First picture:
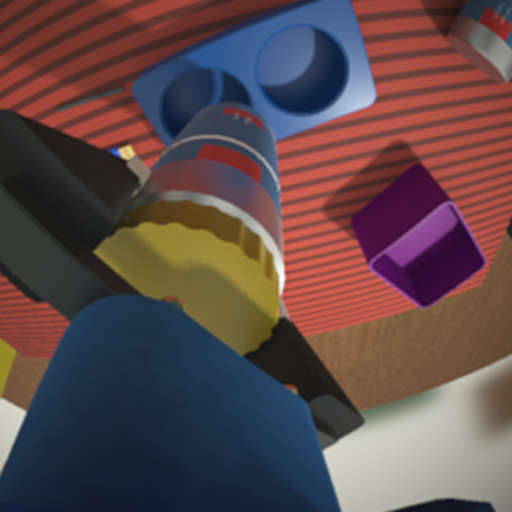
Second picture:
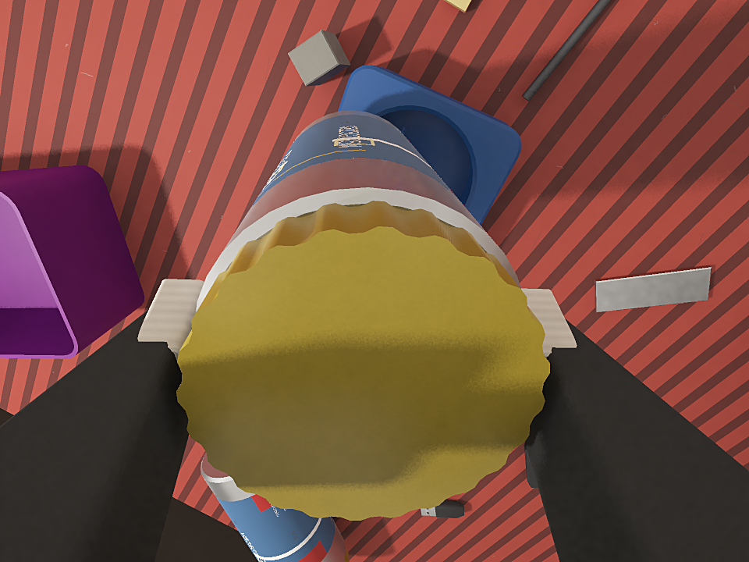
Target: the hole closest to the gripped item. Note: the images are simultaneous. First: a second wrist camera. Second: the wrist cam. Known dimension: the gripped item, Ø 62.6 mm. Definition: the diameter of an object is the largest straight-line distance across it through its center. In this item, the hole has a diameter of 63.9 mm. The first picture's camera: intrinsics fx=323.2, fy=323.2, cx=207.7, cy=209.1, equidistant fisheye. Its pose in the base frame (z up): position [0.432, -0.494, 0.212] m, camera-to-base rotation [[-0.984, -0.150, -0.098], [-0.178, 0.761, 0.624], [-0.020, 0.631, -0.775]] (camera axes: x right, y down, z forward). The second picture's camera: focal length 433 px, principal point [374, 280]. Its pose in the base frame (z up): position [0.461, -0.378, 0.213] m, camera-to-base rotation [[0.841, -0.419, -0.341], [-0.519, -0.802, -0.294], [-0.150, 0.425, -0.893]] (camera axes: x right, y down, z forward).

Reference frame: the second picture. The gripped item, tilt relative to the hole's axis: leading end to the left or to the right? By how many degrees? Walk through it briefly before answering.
Leading end at [352, 182]
50 mm back along its center line: [354, 216]
If it were straight, that would be at [324, 213]
The difference has a component of 28.9 px to the right
At about 2.73 px/mm, that's 28.9 / 2.73 = 10.6 mm
Its rear end leans asin(10.6 / 50) = 12° that way, so its leading end points to the left
Final answer: 12 degrees left

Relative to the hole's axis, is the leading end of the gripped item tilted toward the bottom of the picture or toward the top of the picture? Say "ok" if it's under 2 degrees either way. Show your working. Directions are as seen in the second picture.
Leading end at [352, 182]
50 mm back along its center line: [354, 216]
If it were straight, that would be at [324, 213]
The difference has a component of 2.7 px toward the bottom of the picture
At about 2.7 px/mm, that's 2.7 / 2.7 = 1.0 mm
Its rear end leans asin(1.0 / 50) = 1° that way, so its leading end points toward the top of the picture
Final answer: ok
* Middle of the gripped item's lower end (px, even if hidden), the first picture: [229, 146]
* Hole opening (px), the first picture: [206, 112]
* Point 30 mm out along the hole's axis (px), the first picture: [204, 129]
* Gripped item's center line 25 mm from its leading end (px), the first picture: [225, 159]
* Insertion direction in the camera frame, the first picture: [0.02, -0.63, 0.78]
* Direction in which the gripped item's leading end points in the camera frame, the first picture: [0.16, -0.49, 0.85]
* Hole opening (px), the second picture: [407, 178]
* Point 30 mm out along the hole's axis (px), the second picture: [401, 193]
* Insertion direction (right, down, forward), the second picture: [0.15, -0.42, 0.89]
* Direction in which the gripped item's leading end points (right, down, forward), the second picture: [-0.06, -0.45, 0.89]
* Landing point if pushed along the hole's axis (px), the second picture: [359, 173]
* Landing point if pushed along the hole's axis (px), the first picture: [228, 134]
